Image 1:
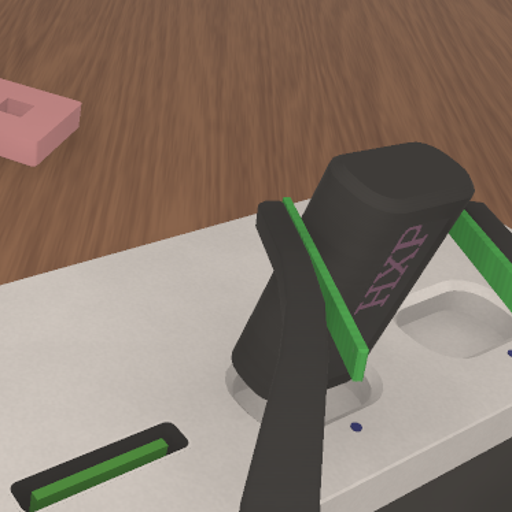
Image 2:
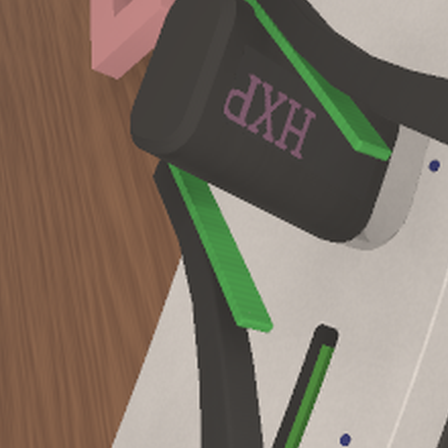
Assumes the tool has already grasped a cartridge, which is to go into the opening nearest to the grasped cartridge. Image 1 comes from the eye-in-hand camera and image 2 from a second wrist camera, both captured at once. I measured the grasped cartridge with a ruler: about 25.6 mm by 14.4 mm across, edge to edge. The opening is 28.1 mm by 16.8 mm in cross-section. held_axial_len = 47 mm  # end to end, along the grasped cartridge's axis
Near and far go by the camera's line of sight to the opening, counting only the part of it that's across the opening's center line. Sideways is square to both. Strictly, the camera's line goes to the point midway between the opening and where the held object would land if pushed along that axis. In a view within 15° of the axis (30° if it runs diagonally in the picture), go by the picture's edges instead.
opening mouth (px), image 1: (304, 380)
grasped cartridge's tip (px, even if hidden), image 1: (291, 367)
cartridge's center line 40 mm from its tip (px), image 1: (387, 203)
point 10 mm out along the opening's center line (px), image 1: (317, 340)
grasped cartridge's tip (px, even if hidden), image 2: (356, 171)
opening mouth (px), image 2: (381, 159)
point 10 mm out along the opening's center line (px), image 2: (342, 141)
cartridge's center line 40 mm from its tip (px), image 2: (207, 82)
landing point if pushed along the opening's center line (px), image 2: (370, 177)
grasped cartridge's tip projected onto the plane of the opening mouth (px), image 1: (287, 381)
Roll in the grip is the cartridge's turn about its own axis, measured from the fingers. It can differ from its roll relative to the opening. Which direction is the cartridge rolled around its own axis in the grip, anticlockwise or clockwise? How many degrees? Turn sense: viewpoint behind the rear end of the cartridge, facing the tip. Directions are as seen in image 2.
anticlockwise, 29°
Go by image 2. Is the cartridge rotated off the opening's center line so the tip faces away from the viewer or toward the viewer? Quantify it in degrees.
away, 8°
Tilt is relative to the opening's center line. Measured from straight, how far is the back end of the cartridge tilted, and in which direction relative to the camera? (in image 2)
8°, toward the camera
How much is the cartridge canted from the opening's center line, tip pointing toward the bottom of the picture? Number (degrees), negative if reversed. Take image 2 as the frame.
5
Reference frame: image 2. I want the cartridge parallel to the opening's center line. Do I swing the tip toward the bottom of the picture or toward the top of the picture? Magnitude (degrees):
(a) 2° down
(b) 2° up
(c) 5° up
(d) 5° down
c
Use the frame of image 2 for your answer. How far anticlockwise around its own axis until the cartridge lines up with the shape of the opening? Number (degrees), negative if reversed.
0
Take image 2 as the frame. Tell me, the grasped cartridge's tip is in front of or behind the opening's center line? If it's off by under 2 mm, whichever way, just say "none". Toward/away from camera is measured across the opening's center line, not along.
none
